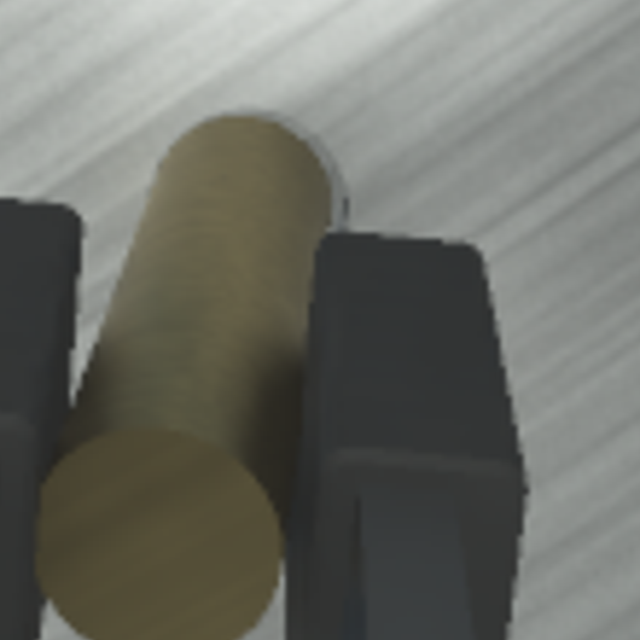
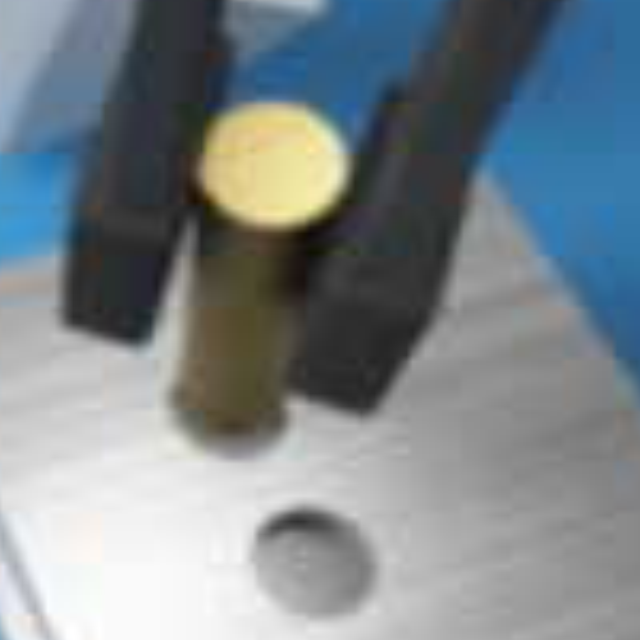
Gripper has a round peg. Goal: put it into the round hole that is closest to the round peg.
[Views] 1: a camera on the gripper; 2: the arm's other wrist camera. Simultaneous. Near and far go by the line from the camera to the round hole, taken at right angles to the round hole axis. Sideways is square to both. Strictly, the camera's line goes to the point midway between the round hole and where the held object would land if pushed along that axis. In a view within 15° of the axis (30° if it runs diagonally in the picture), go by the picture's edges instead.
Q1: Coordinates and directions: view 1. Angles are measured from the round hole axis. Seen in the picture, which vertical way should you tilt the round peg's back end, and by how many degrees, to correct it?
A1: Up, 9°
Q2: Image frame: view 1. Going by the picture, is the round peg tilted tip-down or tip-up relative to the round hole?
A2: tip-up
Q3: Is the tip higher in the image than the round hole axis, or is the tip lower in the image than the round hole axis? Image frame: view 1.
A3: Higher
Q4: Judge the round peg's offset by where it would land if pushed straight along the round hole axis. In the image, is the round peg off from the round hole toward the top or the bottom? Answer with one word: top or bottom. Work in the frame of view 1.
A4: top
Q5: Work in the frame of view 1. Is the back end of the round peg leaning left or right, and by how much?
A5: Left, 5°
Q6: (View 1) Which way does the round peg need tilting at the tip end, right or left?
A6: Left
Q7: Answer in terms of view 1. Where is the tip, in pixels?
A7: [242, 201]
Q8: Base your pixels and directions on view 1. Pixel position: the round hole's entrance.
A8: [247, 208]
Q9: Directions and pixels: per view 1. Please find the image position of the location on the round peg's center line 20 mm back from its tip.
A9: [213, 318]
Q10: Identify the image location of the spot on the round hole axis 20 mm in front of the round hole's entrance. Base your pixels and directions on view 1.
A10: [247, 280]
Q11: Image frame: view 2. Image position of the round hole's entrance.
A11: [228, 408]
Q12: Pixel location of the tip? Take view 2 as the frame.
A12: [230, 389]
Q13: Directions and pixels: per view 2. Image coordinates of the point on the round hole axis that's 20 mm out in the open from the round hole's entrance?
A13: [263, 309]
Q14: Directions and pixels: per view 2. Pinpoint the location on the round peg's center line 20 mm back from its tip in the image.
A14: [245, 307]
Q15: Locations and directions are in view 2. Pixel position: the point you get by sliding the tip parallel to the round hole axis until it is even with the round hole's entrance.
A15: [226, 400]
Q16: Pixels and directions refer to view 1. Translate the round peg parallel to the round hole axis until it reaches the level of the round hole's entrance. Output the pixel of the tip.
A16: [242, 193]
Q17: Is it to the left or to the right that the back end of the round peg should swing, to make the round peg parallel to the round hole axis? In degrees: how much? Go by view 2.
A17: Right, 4°
